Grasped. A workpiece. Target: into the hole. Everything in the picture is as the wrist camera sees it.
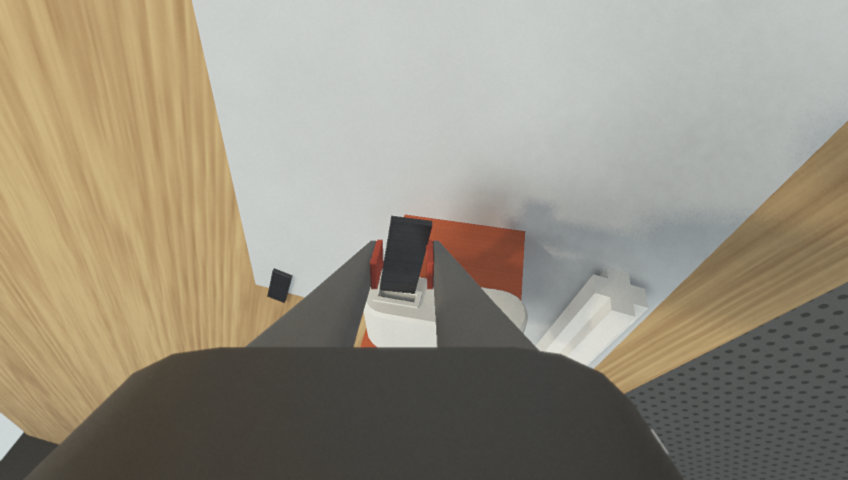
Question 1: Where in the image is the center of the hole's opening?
(397, 295)
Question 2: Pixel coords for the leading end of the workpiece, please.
(397, 289)
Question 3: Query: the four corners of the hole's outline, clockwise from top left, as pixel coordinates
(380, 289), (416, 294), (414, 301), (378, 295)
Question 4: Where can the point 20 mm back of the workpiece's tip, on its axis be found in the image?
(403, 258)
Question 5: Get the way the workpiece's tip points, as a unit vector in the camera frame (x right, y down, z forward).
[-0.17, 0.70, 0.69]
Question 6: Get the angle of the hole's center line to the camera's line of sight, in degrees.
36°
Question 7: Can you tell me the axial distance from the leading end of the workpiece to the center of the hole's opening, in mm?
3 mm
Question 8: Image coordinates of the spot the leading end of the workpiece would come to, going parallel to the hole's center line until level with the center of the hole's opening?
(397, 293)
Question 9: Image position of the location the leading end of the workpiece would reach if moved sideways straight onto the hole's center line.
(396, 291)
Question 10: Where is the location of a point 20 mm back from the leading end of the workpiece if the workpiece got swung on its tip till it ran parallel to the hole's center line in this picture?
(395, 259)
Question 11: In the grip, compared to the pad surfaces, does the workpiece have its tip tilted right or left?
Left
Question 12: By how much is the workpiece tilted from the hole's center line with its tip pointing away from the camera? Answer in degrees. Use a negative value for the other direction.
-1
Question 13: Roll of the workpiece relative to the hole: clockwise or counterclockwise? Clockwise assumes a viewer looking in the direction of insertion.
Counterclockwise
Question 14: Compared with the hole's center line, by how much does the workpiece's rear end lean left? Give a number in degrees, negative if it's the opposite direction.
-10
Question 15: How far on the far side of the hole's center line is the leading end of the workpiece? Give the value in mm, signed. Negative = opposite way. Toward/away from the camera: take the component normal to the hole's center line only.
+1
